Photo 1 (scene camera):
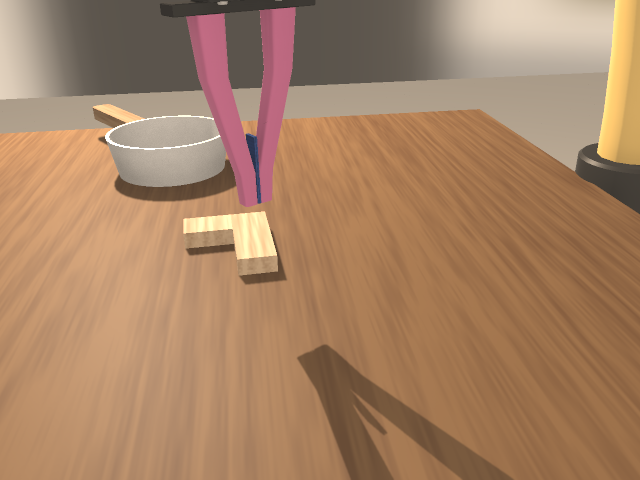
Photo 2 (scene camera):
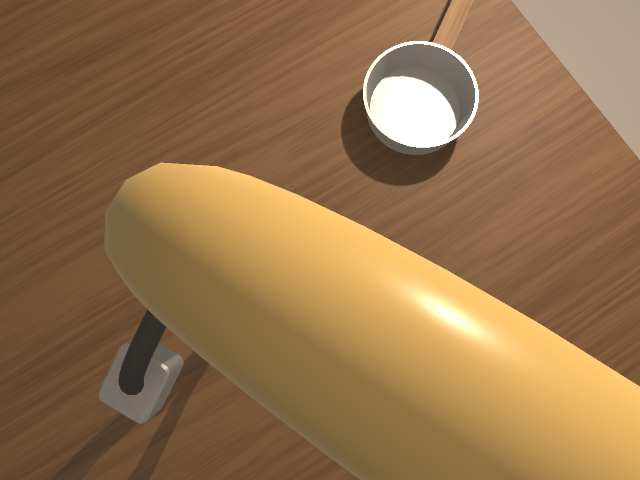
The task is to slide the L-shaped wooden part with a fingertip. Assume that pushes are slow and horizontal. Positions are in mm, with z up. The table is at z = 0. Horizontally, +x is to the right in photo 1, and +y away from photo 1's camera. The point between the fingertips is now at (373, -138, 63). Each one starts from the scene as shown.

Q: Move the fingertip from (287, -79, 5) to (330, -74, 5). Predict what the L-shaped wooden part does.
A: It slides along with almost no turn.

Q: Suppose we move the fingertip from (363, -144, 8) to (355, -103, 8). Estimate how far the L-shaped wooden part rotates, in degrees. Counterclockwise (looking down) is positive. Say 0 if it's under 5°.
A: 0

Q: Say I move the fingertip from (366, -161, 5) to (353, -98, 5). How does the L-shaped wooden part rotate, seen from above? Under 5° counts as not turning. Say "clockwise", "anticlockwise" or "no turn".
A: no turn
